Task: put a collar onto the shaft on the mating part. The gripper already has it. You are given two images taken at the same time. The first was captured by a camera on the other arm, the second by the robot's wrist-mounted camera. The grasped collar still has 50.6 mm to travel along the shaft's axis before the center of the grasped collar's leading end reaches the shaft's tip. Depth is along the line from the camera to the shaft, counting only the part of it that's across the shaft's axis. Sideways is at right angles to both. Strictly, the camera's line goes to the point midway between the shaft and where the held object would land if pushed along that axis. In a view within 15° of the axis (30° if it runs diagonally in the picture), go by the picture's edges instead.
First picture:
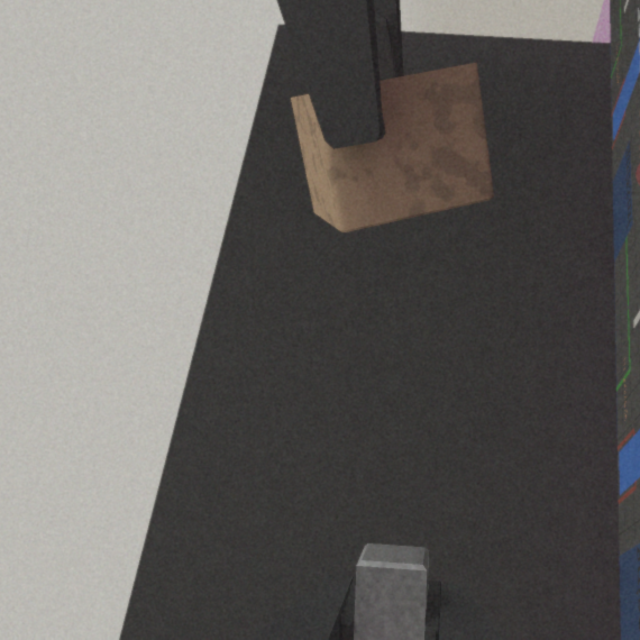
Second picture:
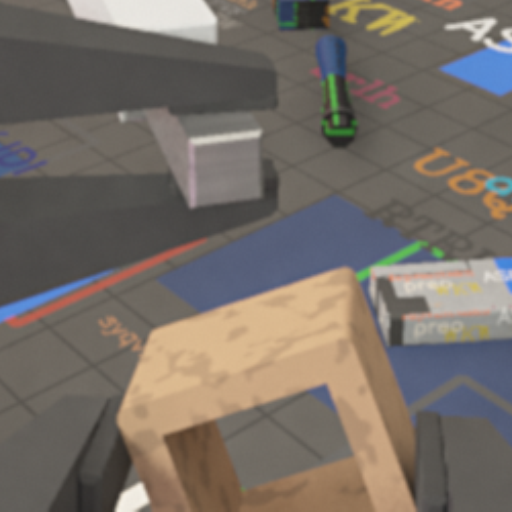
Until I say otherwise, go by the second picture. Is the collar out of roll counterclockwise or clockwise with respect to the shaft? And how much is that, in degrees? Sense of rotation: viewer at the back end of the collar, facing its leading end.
19° counterclockwise
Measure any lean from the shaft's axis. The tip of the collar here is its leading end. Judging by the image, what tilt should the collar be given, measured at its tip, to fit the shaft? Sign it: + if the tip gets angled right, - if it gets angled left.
-14°
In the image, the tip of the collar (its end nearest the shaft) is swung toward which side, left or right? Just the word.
right
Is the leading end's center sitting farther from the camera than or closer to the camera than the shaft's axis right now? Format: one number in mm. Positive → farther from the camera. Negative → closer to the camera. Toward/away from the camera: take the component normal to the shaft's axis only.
-4
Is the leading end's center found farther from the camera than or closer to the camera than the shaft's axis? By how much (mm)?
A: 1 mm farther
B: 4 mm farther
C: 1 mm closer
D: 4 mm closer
D
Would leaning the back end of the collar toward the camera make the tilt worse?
Yes
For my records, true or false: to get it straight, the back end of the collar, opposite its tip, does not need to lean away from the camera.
False
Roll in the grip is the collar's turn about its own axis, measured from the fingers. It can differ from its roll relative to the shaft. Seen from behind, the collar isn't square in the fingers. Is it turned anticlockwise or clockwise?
anticlockwise
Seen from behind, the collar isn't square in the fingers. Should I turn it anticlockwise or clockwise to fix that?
clockwise
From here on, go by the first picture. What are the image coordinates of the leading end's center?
x=398, y=206
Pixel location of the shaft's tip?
x=394, y=553
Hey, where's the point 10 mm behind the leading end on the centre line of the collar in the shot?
x=386, y=135
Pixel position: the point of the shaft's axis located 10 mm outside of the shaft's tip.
x=397, y=486
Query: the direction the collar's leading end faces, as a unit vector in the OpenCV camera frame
[0.18, 0.94, 0.30]
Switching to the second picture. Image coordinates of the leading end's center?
x=287, y=398
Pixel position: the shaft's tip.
x=227, y=171
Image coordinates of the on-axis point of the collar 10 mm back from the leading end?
x=280, y=448
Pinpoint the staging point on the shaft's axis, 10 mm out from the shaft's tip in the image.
x=247, y=205
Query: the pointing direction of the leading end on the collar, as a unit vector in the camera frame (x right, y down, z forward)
[0.11, -0.10, 0.99]
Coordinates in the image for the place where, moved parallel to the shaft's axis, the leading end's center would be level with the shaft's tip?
x=175, y=171
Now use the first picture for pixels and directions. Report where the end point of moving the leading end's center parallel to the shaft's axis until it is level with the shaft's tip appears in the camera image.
x=384, y=567
